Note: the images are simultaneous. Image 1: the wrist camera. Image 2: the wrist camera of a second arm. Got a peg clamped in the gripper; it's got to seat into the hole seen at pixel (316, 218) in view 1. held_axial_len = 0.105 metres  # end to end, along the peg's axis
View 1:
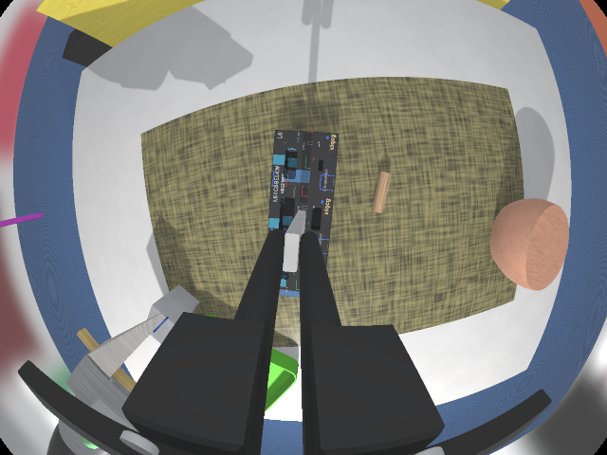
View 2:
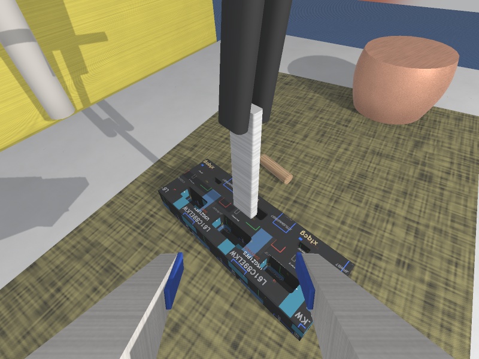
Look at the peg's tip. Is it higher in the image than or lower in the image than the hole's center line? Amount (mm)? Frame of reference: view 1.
Lower, 1 mm

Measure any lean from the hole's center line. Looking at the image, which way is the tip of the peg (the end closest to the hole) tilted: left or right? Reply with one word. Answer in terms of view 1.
left

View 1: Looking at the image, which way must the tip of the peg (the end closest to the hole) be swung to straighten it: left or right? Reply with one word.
right

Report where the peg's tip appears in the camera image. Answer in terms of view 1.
x=301, y=221

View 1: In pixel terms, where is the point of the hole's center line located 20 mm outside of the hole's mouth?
x=315, y=221

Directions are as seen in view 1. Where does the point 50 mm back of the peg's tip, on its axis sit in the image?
x=297, y=232

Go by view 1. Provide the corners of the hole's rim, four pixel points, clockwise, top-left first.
x=312, y=207, x=321, y=208, x=319, y=230, x=311, y=229

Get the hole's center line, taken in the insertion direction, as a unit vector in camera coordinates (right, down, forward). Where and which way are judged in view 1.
[0.08, -0.18, 0.98]

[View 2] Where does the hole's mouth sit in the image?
x=255, y=210

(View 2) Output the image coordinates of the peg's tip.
x=245, y=208

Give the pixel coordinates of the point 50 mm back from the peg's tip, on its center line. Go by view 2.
x=245, y=169

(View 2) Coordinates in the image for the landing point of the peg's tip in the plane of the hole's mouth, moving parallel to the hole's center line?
x=245, y=220

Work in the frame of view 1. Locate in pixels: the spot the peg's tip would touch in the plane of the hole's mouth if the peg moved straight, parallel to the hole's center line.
x=302, y=219

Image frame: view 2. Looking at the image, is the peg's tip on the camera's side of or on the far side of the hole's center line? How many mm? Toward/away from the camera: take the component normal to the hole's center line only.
Camera's side, 12 mm

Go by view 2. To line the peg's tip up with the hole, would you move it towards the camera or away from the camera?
Away

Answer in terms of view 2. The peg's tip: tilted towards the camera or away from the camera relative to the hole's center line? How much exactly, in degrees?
Towards, 1°
